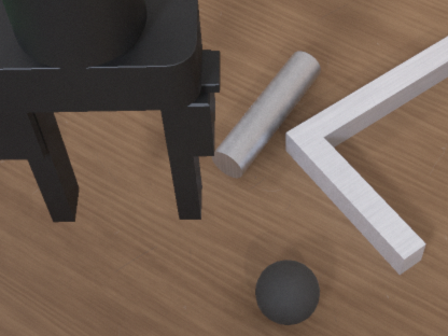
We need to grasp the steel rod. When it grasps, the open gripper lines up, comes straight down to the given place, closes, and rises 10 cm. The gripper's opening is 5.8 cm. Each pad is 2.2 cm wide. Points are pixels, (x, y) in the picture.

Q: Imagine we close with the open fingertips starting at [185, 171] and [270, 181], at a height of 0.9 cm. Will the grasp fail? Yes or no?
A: Yes
